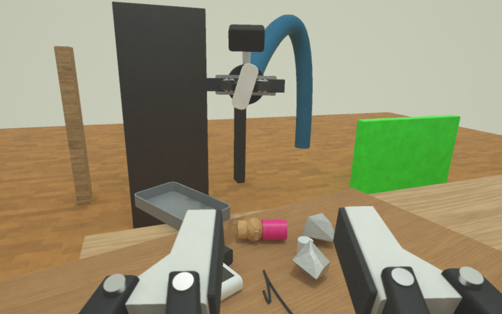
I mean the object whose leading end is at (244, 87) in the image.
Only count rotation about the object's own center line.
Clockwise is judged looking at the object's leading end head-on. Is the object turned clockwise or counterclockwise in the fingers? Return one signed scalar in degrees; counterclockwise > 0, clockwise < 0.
-17

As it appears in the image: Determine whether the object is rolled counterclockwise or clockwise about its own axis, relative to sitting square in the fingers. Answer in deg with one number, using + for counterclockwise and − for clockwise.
-17
